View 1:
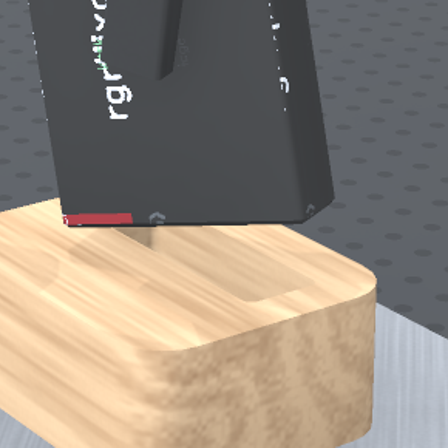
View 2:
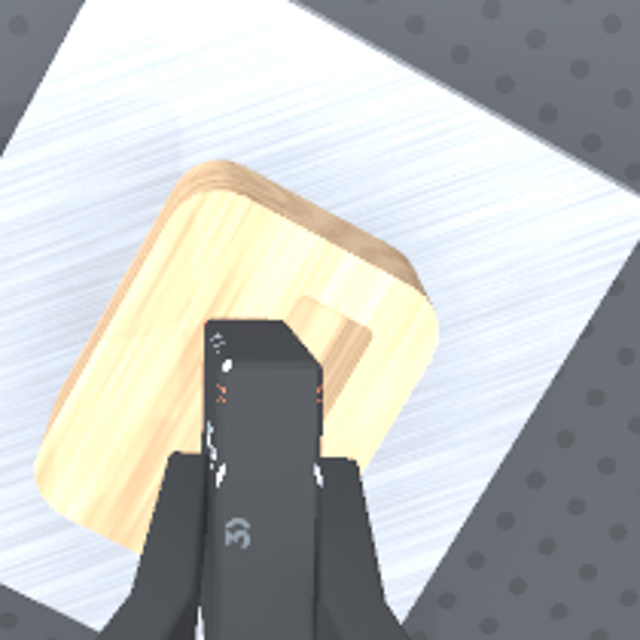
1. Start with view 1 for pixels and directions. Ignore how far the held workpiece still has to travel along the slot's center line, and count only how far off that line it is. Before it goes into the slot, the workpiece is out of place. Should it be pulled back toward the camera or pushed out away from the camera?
Pushed out
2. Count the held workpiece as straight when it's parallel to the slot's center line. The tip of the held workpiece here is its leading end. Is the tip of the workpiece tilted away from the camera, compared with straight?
No
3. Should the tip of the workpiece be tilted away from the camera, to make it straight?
Yes
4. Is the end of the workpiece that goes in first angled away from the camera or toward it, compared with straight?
toward
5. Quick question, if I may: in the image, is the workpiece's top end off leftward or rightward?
It is off 9° leftward.
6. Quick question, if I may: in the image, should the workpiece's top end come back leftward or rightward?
It should come back 9° rightward.
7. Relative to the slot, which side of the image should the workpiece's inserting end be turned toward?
Left
